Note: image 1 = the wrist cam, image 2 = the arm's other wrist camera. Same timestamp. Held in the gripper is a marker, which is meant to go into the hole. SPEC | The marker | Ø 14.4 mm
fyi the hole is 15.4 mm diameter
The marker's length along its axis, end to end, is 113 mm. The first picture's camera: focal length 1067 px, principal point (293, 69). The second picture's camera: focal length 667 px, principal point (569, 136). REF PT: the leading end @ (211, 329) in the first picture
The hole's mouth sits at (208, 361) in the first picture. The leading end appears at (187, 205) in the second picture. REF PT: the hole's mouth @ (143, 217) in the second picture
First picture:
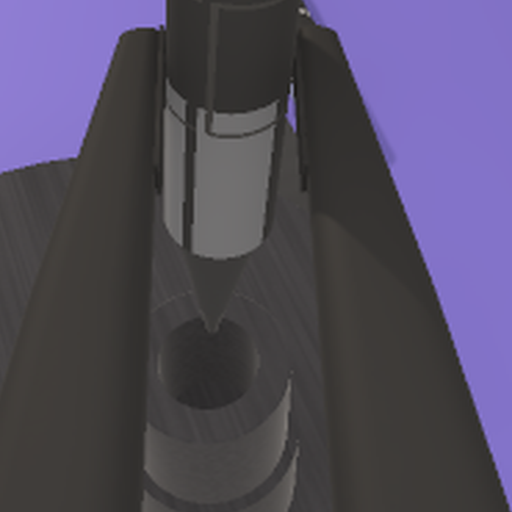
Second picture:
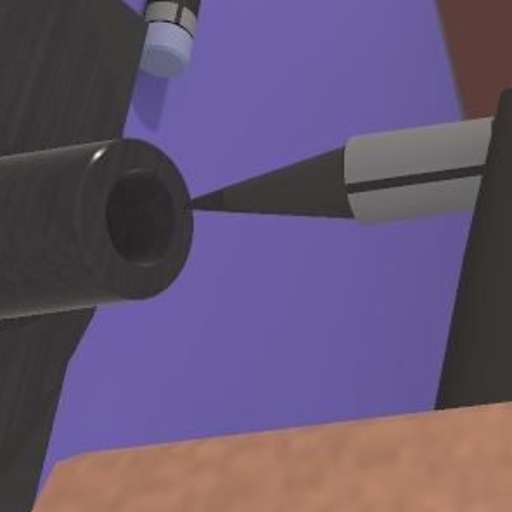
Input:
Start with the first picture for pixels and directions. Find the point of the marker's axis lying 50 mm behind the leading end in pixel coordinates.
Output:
(227, 94)

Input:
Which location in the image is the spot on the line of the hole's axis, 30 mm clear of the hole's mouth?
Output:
(202, 252)

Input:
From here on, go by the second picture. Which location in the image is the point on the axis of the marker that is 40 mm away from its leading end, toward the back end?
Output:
(435, 170)

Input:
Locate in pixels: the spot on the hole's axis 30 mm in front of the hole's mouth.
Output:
(326, 190)

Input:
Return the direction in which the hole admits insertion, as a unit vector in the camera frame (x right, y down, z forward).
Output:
[-0.99, 0.14, 0.06]

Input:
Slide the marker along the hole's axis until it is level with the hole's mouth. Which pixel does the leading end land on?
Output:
(151, 210)

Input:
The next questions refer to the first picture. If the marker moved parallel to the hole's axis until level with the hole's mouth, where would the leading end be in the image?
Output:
(212, 349)

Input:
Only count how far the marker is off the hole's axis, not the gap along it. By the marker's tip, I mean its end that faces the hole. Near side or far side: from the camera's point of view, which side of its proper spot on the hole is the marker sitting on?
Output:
Far side

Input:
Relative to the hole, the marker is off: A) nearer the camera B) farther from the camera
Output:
B

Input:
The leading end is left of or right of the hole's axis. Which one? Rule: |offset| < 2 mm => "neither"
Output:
neither

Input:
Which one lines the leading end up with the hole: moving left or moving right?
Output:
left

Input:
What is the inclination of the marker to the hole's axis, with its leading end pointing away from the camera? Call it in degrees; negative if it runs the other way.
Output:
-3

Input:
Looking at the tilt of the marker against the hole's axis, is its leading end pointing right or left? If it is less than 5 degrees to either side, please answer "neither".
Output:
neither
